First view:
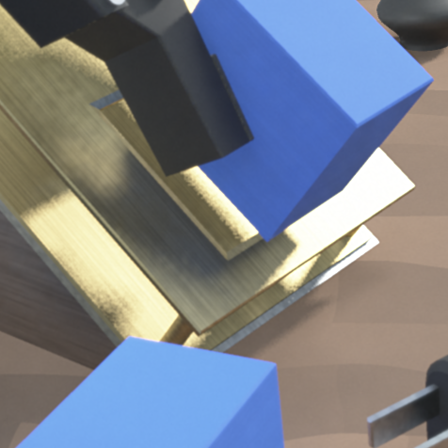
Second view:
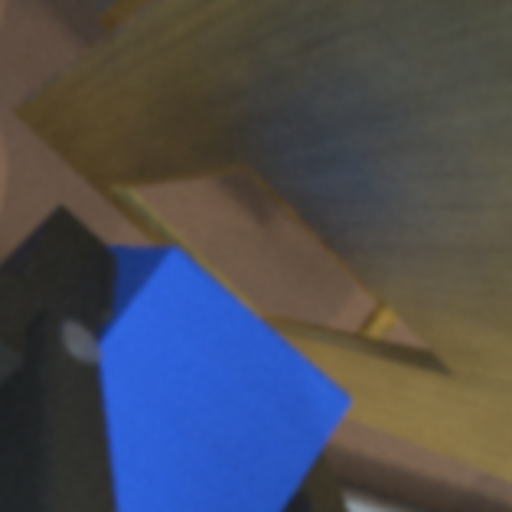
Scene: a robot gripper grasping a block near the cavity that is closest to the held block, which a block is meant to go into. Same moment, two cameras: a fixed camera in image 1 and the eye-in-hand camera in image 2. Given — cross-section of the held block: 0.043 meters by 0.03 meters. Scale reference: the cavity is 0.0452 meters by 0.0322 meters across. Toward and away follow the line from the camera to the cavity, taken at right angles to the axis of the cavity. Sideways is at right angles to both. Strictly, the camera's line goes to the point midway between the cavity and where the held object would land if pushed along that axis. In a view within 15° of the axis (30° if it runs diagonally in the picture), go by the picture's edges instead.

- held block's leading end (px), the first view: [242, 149]
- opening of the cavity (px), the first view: [209, 152]
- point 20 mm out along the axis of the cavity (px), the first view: [243, 98]
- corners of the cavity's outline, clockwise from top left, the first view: [100, 107], [192, 63], [314, 195], [227, 250]
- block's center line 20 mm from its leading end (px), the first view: [281, 93]
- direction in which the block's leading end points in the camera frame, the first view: [-0.41, 0.55, 0.73]
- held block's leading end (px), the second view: [198, 308]
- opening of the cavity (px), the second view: [253, 265]
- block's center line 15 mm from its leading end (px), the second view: [135, 394]
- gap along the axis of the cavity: 8.5 mm
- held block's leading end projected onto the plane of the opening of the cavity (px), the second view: [234, 263]
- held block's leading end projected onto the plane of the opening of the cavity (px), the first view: [227, 171]
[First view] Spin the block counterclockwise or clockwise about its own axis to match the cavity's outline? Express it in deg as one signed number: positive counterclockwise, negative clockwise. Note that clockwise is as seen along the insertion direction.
-1
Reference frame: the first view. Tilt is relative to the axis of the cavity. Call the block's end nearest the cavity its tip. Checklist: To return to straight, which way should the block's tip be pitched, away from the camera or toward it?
The tip should be pitched 2° away from the camera.
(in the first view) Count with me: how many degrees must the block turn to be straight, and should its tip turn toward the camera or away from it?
2 degrees, away from the camera.
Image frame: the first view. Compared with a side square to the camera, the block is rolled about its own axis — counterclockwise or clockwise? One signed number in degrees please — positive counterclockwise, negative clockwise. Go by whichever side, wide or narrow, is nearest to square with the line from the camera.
-17
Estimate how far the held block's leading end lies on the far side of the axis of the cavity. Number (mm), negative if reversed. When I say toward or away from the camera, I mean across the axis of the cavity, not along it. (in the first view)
-2.0
